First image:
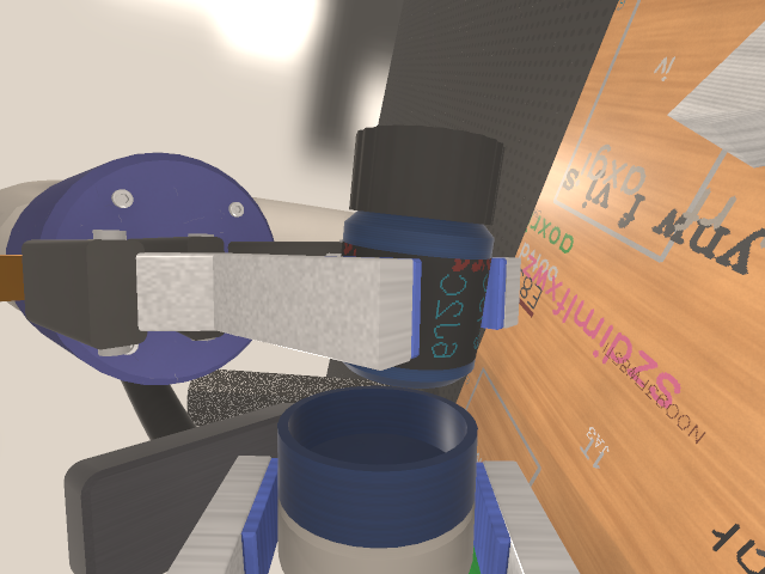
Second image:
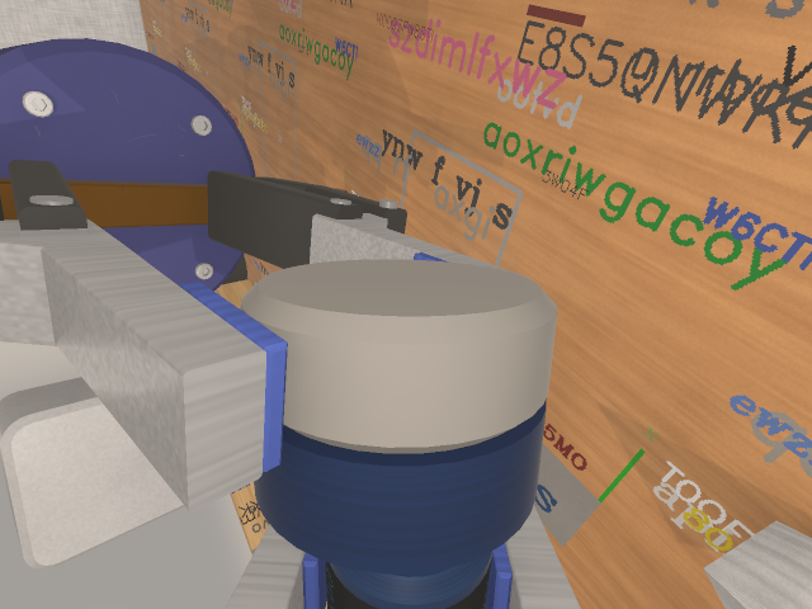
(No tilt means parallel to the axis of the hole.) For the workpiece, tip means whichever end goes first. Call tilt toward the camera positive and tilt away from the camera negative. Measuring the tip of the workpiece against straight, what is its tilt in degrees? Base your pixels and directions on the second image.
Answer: +7.5°

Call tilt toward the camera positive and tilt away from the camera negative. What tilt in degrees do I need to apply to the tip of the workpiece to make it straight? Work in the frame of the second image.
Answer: -7.5°

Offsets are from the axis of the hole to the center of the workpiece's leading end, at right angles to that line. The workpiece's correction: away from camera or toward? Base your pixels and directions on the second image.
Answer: Toward the camera.

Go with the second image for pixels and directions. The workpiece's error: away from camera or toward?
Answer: Away from the camera.

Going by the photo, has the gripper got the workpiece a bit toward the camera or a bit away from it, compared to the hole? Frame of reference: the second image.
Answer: A bit away from the camera, 4 mm.

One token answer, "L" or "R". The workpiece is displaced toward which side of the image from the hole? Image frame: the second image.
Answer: R

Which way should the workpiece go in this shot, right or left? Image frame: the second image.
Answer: It should go left.

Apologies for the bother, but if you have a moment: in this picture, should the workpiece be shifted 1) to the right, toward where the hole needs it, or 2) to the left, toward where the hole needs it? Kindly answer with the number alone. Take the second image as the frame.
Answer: 2
